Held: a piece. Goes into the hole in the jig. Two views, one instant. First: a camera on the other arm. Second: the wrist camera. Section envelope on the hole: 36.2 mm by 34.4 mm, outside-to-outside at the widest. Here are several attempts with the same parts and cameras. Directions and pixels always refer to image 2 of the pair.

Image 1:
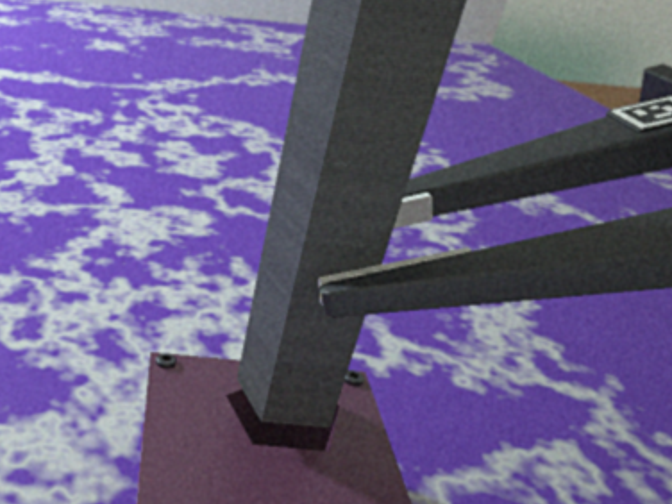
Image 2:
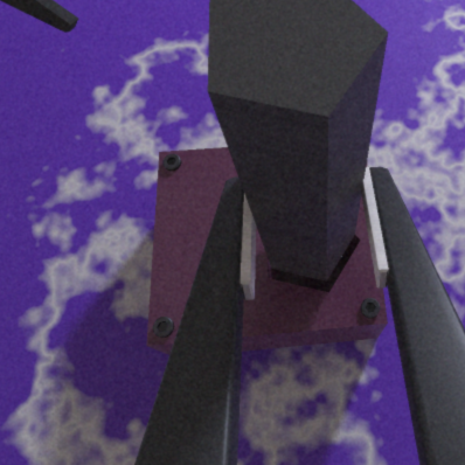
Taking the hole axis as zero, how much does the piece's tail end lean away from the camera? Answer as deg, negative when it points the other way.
0

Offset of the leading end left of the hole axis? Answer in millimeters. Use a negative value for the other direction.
0.0

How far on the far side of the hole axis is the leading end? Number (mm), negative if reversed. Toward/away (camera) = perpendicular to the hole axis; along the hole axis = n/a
0.0

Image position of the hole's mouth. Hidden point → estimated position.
(309, 244)

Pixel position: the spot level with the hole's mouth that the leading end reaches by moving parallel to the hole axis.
(309, 244)

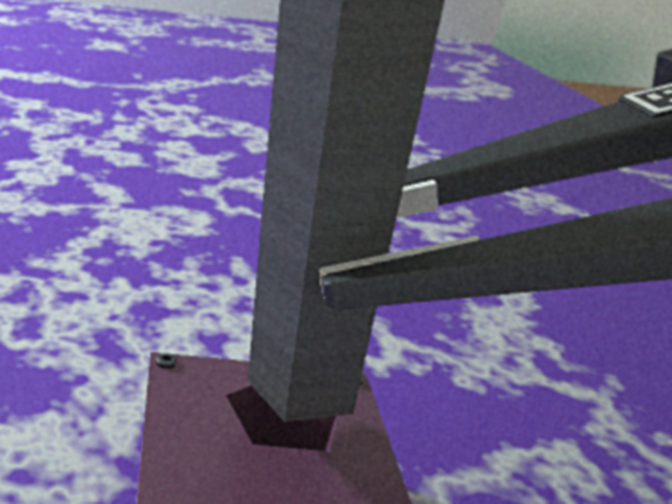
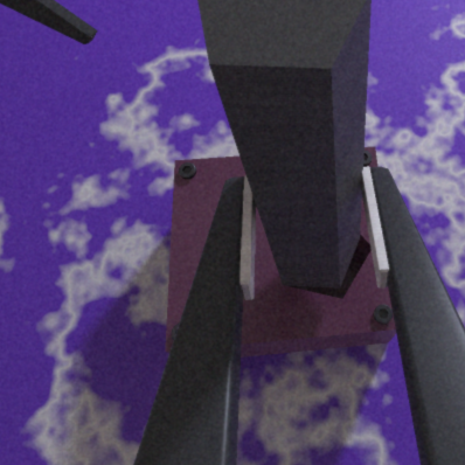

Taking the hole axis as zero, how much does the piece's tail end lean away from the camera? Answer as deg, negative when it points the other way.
6

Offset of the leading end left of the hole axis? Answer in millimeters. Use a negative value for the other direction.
2.9

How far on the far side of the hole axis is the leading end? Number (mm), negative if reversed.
-2.8

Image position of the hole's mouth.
(322, 251)

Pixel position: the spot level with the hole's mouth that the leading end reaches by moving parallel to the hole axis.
(315, 259)

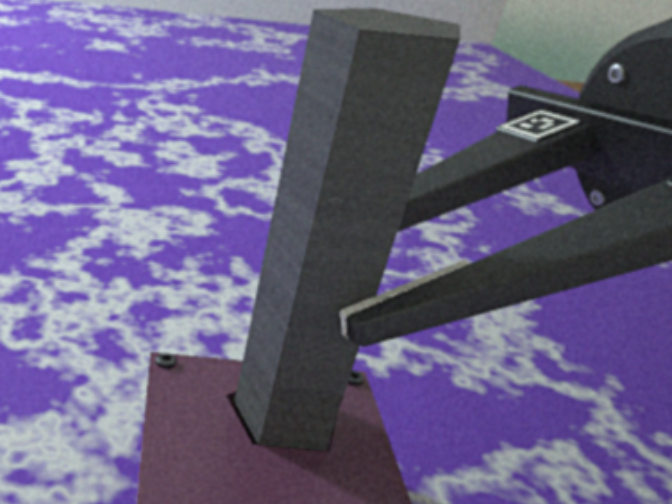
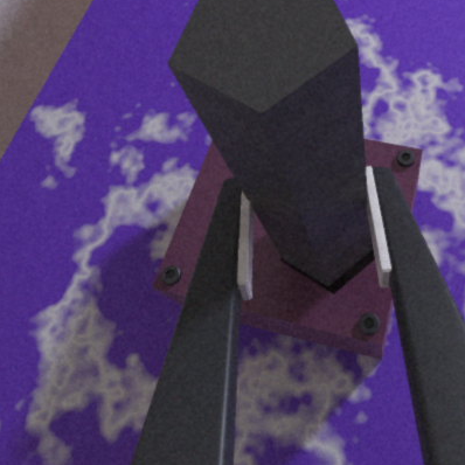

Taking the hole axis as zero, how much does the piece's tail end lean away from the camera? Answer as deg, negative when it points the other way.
0

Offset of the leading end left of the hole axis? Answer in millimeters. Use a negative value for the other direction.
1.7

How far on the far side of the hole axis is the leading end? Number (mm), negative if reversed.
0.5

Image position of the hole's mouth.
(330, 240)

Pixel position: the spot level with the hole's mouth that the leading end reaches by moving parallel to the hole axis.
(325, 240)

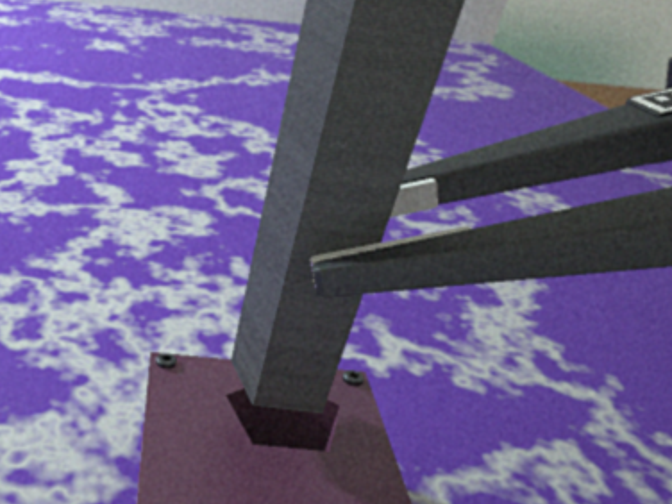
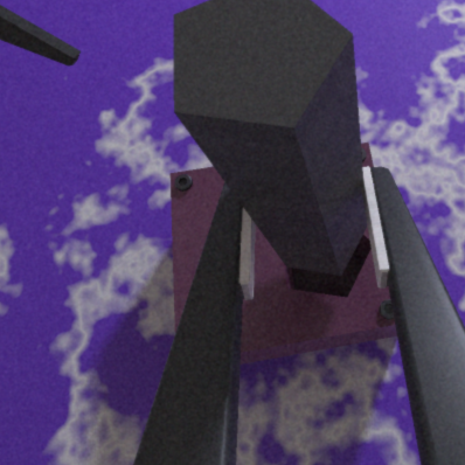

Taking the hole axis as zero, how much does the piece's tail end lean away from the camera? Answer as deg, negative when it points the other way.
0

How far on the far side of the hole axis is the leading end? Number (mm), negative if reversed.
2.9

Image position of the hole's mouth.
(324, 252)

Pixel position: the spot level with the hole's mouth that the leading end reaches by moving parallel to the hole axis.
(323, 244)

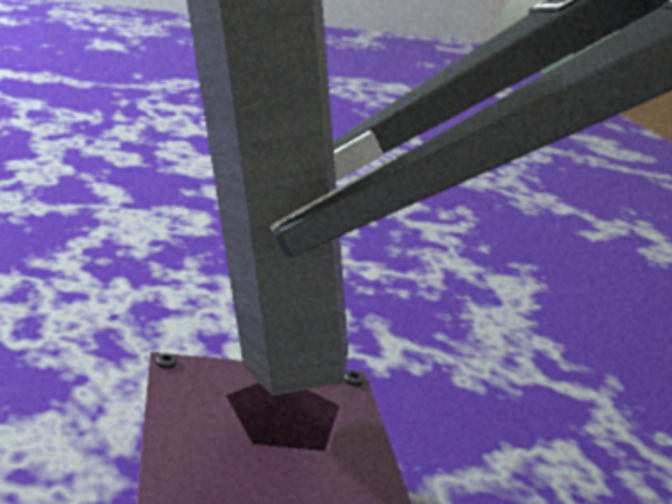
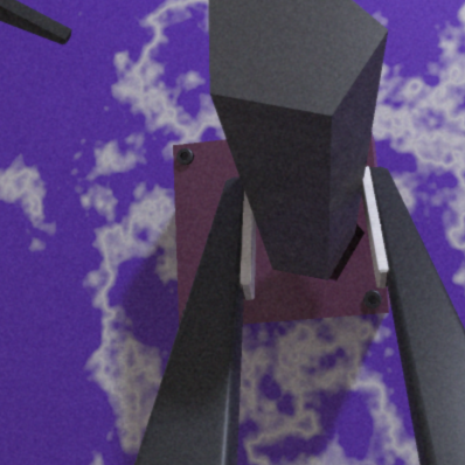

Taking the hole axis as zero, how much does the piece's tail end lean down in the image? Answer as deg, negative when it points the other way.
-17

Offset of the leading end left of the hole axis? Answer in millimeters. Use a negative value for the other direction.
-0.2

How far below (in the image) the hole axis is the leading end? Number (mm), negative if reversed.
0.5

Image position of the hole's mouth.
(316, 237)

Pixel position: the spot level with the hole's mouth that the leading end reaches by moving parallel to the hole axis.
(316, 238)

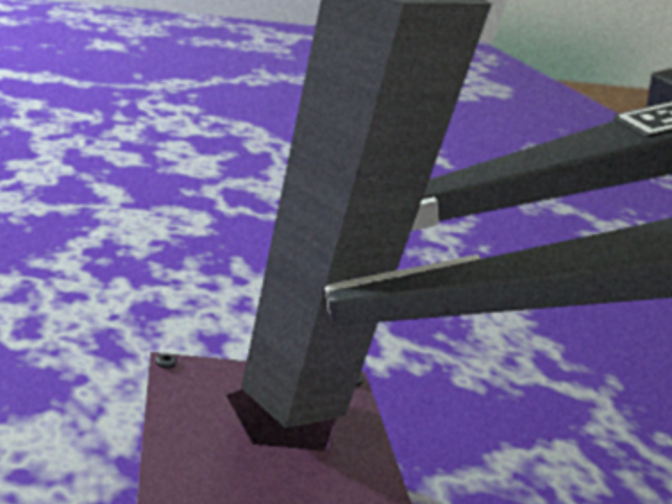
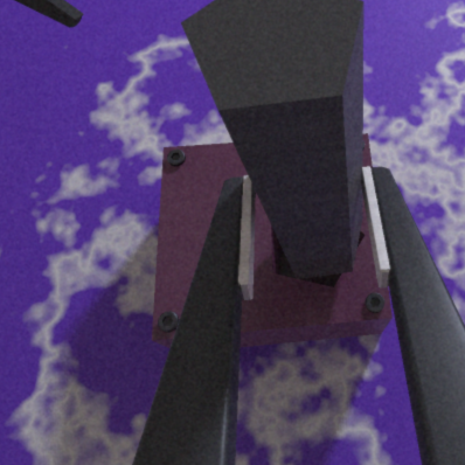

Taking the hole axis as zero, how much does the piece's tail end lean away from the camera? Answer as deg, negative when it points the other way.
1

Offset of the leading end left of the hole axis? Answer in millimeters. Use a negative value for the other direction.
-2.5

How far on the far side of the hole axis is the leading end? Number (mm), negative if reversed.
-1.9

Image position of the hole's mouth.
(313, 239)

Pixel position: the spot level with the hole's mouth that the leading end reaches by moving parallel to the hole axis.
(320, 244)
